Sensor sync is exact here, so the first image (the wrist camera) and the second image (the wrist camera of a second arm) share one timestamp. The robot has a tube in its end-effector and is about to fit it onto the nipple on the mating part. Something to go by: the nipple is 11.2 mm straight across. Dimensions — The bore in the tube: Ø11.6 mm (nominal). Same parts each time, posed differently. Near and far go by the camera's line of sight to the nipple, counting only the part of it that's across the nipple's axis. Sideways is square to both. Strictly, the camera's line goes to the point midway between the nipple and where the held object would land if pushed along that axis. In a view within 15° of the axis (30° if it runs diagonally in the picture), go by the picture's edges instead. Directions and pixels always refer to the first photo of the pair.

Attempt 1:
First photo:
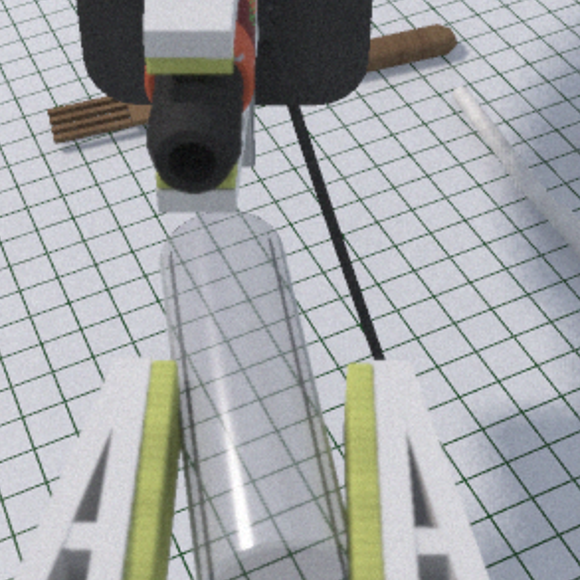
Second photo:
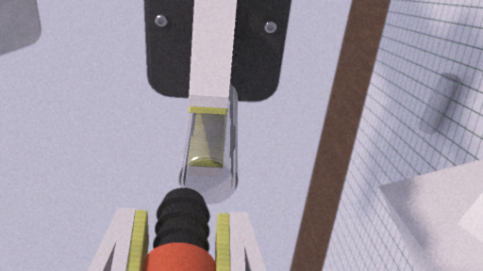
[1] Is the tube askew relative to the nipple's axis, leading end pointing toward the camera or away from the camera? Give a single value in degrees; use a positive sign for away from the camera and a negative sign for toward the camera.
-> -1
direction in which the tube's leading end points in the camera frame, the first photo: [-0.16, -0.69, 0.70]
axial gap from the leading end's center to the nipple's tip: 11 mm

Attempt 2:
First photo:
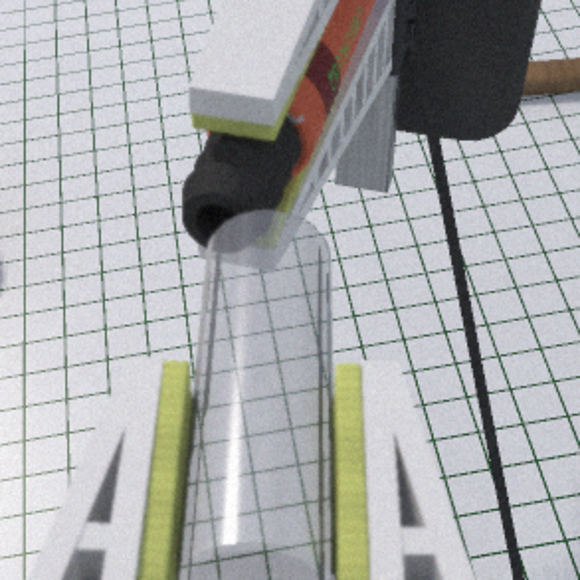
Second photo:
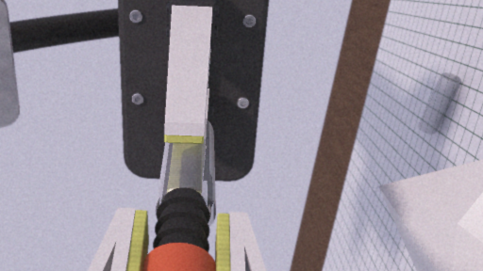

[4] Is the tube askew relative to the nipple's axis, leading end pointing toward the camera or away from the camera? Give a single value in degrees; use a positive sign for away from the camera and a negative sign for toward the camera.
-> +5
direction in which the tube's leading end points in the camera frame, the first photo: [0.01, -0.70, 0.72]
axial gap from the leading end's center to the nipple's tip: 4 mm

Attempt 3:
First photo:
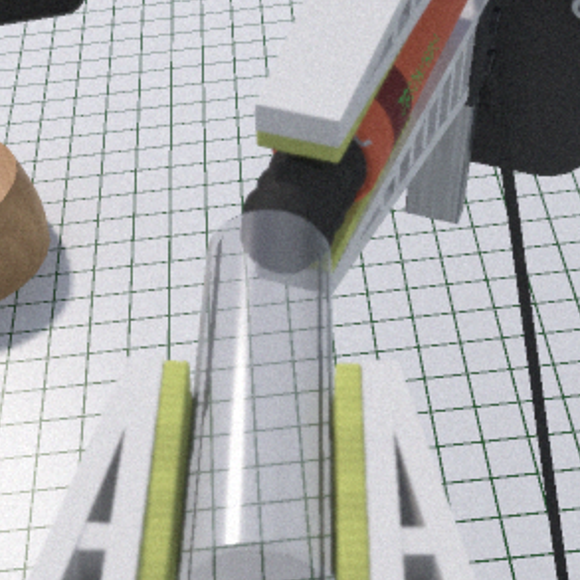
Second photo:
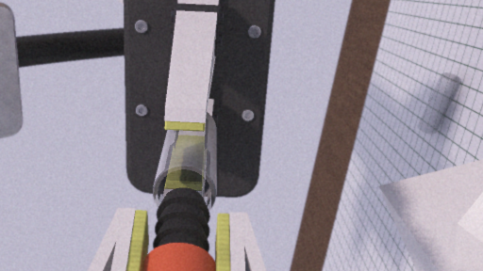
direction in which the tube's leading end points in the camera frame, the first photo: [0.01, -0.70, 0.72]
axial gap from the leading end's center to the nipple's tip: 3 mm

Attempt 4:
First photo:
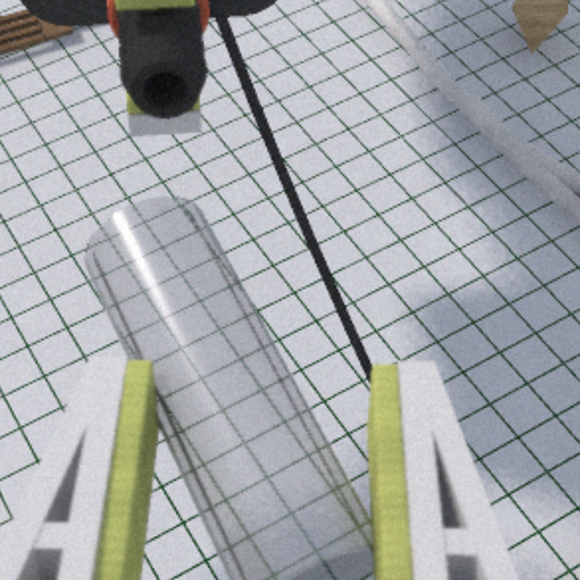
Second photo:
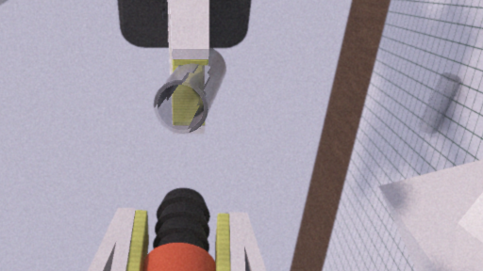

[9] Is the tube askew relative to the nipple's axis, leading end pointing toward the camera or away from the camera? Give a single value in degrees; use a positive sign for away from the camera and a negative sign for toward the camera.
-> -8
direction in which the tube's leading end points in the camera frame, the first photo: [-0.42, -0.75, 0.50]
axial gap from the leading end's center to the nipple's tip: 30 mm
